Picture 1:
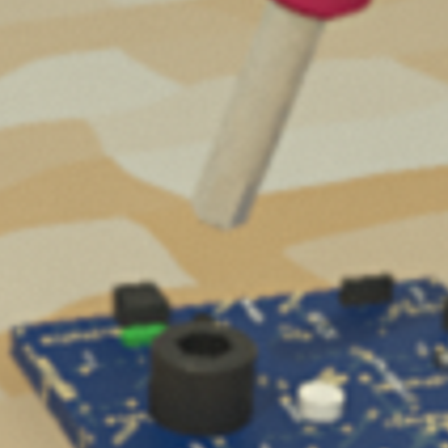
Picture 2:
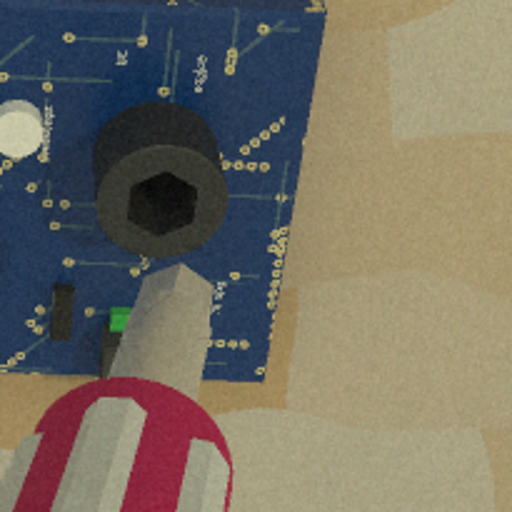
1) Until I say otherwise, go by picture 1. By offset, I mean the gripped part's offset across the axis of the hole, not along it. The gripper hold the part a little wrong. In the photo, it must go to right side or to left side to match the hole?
Left side
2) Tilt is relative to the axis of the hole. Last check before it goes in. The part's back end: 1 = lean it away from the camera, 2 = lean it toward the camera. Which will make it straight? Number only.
1
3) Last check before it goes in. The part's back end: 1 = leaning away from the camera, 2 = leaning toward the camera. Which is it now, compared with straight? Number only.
2
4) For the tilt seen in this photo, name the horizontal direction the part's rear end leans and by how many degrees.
Right, 15°
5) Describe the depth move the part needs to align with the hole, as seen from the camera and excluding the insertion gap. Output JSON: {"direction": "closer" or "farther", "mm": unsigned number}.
{"direction": "farther", "mm": 0.9}
